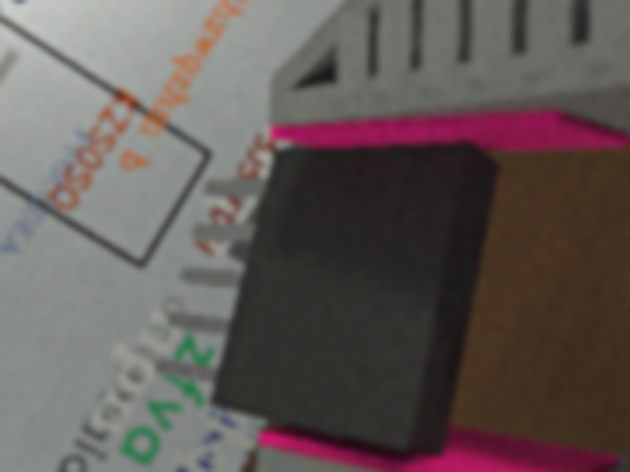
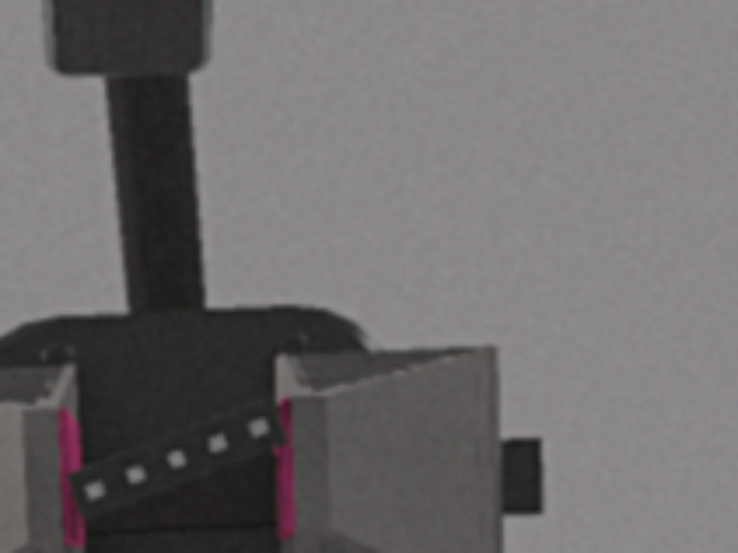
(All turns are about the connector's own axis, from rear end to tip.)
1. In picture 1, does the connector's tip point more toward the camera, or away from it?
away
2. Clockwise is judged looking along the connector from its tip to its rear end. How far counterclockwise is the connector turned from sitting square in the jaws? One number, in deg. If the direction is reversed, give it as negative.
18
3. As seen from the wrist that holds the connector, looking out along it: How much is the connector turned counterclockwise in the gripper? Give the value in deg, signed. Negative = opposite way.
-18
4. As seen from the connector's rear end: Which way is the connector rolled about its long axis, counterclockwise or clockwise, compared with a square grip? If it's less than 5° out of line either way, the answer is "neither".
clockwise
